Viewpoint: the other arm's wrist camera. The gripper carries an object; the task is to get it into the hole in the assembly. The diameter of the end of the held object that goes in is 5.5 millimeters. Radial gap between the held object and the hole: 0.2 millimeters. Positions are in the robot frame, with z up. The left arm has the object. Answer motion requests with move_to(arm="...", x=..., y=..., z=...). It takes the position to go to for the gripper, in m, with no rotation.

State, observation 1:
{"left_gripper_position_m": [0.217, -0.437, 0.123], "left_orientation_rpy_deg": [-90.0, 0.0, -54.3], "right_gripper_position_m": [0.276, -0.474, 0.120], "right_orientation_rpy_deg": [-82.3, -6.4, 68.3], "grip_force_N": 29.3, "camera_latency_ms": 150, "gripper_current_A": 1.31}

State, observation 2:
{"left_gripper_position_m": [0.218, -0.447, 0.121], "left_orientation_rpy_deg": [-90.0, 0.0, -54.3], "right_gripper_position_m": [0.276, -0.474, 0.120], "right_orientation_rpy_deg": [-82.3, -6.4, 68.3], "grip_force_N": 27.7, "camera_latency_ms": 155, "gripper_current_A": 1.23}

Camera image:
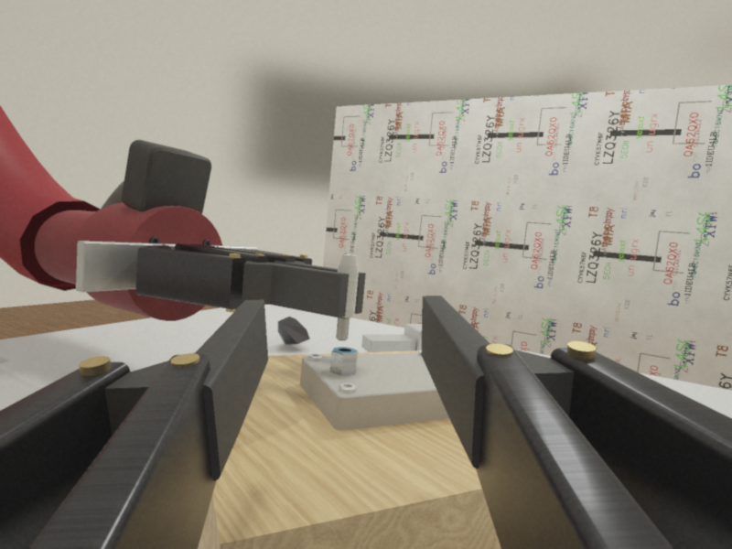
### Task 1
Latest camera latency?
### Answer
155 ms
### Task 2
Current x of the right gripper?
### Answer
0.276 m
